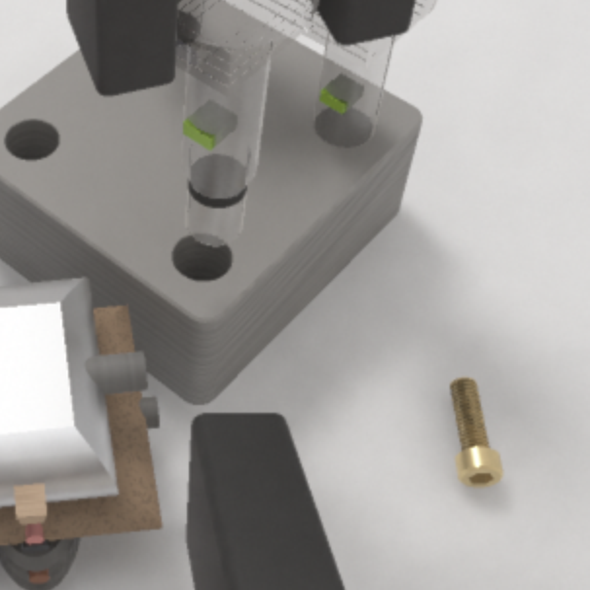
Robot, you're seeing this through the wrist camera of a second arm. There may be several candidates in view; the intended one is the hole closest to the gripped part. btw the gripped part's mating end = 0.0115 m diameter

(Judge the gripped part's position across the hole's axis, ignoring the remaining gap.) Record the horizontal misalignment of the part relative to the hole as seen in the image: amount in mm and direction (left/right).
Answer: 1.8 mm right
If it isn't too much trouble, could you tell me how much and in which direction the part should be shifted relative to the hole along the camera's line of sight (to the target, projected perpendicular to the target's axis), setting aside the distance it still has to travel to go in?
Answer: 5.5 mm away from the camera
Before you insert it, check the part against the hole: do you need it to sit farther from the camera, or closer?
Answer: Farther
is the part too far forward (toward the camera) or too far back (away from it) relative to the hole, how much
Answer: too far forward, 5.5 mm
